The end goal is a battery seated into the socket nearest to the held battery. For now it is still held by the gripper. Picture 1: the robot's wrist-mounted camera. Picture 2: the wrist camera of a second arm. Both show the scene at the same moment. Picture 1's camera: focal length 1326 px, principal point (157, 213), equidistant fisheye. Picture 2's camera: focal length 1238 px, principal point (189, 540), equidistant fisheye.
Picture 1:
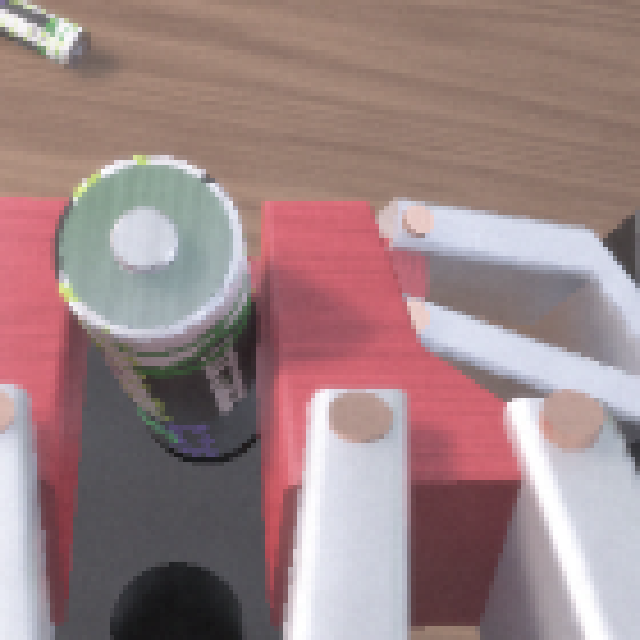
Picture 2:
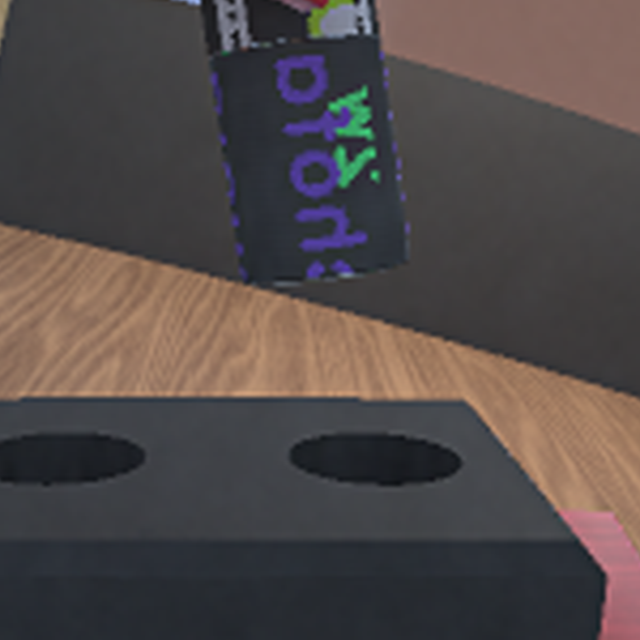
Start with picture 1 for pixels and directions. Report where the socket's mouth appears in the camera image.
(207, 404)

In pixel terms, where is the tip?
(205, 393)

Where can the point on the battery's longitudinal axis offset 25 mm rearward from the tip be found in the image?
(181, 333)

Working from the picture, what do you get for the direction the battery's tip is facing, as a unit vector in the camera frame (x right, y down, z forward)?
[0.12, 0.35, 0.93]

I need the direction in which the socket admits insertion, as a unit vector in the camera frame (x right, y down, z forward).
[0.04, 0.48, 0.88]

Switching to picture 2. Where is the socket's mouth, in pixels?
(374, 457)

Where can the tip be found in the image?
(326, 271)

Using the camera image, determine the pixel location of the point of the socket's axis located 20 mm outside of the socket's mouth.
(384, 231)

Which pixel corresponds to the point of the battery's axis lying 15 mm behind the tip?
(301, 94)

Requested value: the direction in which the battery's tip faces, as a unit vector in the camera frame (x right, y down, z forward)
[0.15, 0.94, 0.30]

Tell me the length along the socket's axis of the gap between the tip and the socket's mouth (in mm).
16.5

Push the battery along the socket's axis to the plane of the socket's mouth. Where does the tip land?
(320, 459)

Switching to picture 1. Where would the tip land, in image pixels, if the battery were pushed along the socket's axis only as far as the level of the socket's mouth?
(206, 442)

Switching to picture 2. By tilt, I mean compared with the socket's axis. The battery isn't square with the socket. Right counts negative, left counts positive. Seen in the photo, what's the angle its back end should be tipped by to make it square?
-9°

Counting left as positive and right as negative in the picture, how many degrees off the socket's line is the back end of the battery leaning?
9°

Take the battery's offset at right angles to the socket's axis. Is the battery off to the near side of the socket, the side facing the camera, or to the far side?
near

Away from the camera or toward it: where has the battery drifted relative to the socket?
Toward it

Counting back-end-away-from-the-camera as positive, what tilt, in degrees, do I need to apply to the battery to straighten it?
-2 degrees

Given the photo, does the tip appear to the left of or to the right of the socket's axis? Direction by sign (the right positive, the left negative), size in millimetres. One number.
-4.7

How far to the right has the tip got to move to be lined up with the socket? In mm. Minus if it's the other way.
4.7
